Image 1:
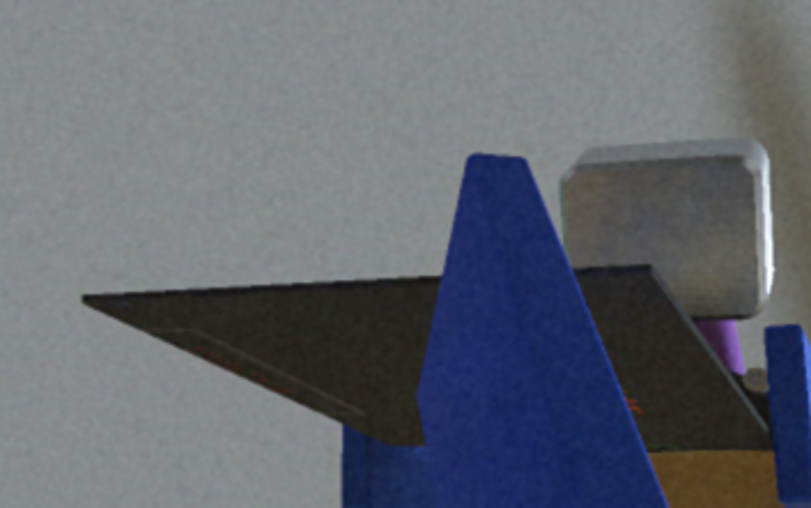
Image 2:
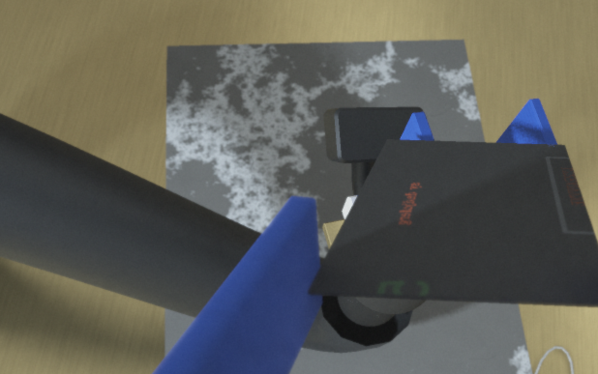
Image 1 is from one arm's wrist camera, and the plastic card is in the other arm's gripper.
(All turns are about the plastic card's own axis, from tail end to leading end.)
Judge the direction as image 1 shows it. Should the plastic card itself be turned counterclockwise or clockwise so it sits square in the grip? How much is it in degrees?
3° counterclockwise
